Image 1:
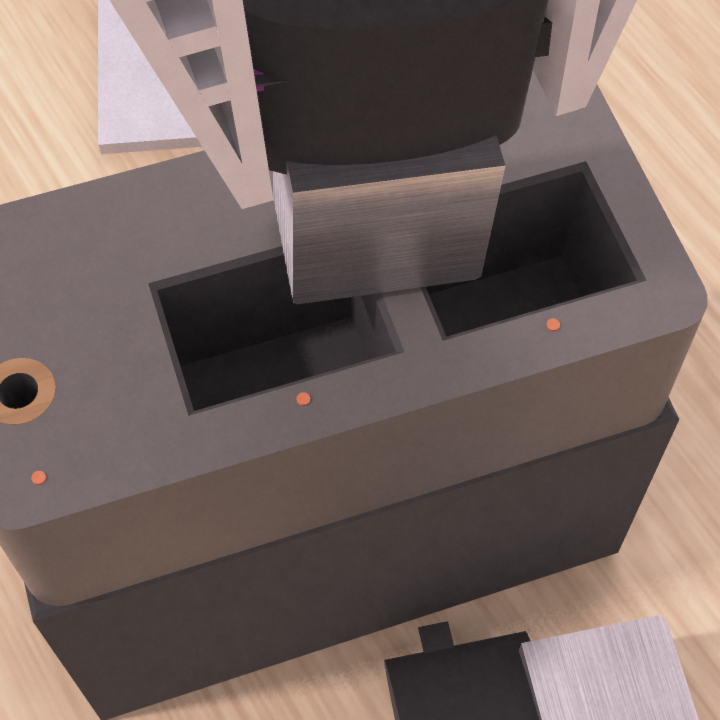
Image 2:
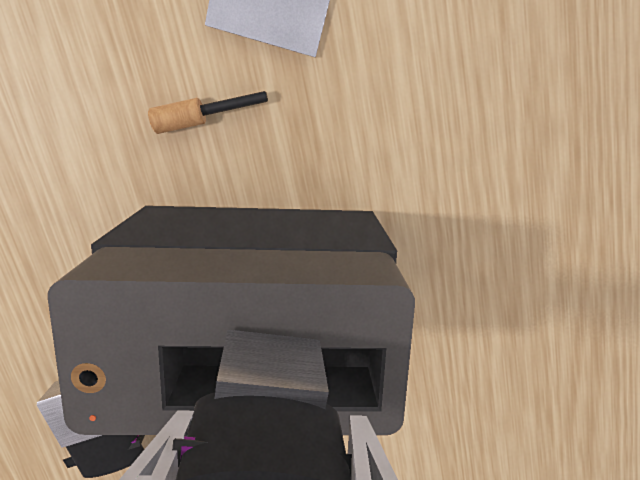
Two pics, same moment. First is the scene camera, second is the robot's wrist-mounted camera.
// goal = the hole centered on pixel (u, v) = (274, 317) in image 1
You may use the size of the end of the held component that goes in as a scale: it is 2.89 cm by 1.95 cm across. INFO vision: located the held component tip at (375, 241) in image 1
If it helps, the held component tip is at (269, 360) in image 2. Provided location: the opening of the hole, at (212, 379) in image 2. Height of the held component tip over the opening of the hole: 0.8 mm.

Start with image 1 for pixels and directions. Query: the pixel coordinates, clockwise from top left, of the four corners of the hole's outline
(156, 286), (350, 232), (396, 348), (193, 408)
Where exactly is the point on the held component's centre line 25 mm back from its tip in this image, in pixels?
(384, 141)
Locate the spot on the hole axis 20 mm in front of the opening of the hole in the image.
(266, 244)
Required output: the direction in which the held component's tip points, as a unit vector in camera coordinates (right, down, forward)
[-0.04, 0.49, 0.87]
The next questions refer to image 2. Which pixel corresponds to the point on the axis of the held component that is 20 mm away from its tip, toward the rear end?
(268, 397)
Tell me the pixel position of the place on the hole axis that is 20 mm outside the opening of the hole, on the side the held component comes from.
(200, 418)
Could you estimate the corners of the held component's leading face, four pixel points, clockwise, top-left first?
(230, 329), (316, 339), (307, 389), (223, 381)
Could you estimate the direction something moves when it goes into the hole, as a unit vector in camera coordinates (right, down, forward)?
[-0.04, -0.28, 0.96]
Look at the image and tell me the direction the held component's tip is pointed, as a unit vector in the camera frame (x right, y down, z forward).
[-0.08, -0.29, 0.95]
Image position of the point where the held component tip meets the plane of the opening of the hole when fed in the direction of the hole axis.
(270, 359)
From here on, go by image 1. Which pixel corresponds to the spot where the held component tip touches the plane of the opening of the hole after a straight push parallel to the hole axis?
(375, 244)
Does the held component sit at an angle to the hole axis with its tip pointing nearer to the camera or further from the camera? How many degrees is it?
Nearer, 1°
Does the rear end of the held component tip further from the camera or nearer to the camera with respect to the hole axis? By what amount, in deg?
Further, 1°
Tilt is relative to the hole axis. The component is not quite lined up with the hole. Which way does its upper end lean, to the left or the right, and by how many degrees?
To the right, 3°
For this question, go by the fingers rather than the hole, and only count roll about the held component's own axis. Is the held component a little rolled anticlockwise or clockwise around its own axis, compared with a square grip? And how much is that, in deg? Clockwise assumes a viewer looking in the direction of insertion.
Clockwise, 8°
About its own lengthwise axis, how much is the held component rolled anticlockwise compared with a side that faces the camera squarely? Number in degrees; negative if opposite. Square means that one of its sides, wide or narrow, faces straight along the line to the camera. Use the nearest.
15
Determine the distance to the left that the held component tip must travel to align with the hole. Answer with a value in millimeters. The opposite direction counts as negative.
15.9
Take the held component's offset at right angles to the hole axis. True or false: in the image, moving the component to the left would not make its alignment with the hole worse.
True
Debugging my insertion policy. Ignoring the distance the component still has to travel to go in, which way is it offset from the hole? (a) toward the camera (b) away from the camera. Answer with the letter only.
b
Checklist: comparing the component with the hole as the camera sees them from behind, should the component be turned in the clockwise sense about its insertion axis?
No
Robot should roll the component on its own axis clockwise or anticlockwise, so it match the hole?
anticlockwise
